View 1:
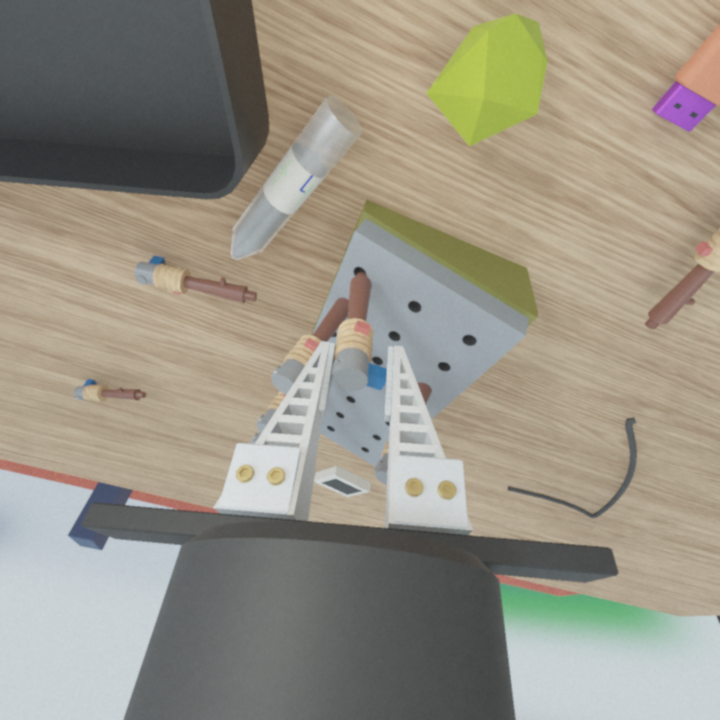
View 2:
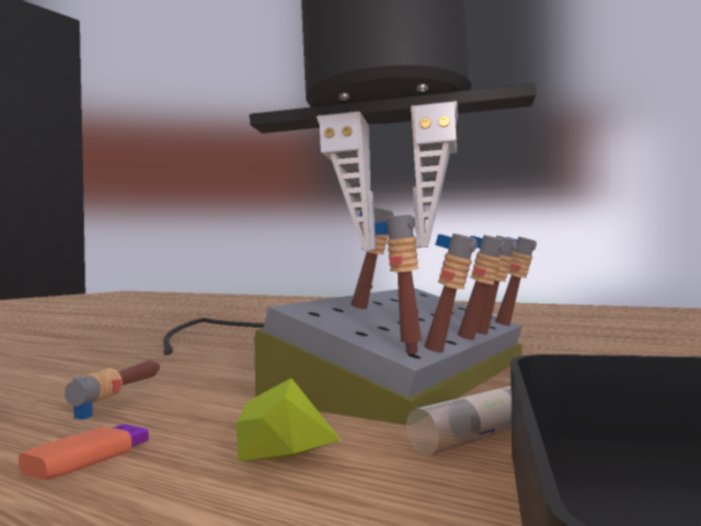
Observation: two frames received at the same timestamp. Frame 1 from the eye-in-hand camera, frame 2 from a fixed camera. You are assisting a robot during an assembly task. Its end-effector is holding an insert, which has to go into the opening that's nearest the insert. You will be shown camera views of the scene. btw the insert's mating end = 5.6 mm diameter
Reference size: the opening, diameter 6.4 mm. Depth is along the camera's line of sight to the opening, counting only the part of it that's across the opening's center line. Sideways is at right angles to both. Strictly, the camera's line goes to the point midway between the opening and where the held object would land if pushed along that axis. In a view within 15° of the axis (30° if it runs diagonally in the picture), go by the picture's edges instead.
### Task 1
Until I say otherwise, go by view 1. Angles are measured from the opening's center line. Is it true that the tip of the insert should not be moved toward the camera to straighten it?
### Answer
No
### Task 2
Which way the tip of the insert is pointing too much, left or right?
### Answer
It points too much to the left.
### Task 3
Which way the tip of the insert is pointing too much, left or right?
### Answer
It points too much to the left.
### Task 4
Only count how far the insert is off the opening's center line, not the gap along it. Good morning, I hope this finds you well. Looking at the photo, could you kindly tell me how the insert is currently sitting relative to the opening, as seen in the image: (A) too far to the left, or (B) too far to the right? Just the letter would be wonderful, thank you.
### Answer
B
